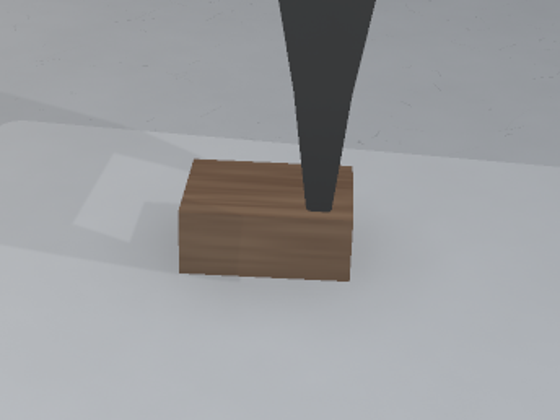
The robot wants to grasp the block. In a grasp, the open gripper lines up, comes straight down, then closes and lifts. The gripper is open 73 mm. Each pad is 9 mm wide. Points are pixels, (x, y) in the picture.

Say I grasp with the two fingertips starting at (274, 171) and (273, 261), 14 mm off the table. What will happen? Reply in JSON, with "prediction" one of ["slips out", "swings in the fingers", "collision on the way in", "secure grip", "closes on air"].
{"prediction": "secure grip"}
